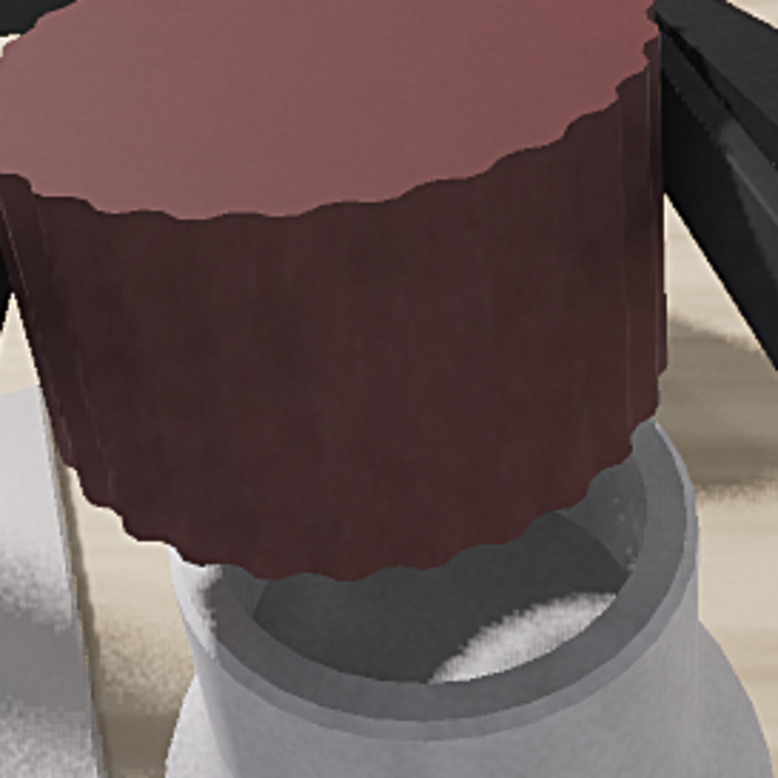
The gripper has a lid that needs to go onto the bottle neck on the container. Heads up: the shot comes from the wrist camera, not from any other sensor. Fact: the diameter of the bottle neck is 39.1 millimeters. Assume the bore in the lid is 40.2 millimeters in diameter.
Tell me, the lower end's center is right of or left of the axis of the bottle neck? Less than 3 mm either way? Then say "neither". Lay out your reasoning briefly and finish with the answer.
Lower end at [354, 346], bottle neck at [425, 495]
Gap along the axis ≈ 11.8 mm
Pushed straight on, it lands at [372, 466]
Its miss has a component of 48.6 px left
Scale that way ≈ 13.17 px/mm
Offset = 48.6 / 13.17 = 3.7 mm
Answer: left
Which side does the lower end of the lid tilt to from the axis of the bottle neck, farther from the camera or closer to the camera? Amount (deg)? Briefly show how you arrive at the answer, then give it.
Lower end at [354, 346]
20 mm back along its center line: [316, 102]
If it were straight, that would be at [318, 107]
The difference has a component of 5.3 px farther from the camera
At about 7.11 px/mm, that's 5.3 / 7.11 = 0.7 mm
Its top leans asin(0.7 / 20) = 2° that way, so its lower end points closer to the camera
Answer: closer, 2°
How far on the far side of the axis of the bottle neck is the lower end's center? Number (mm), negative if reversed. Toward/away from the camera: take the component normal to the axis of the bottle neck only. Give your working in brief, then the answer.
Lower end at [354, 346], bottle neck at [425, 495]
Gap along the axis ≈ 11.8 mm
Pushed straight on, it lands at [372, 466]
Its miss has a component of 35.7 px farther from the camera
Scale that way ≈ 9.65 px/mm
Offset = 35.7 / 9.65 = 3.7 mm
Answer: 3.7
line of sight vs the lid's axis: 53°
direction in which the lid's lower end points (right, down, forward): [0.14, 0.89, 0.43]
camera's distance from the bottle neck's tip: 10.1 cm
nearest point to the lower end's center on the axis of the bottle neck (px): [410, 372]
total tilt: 2°
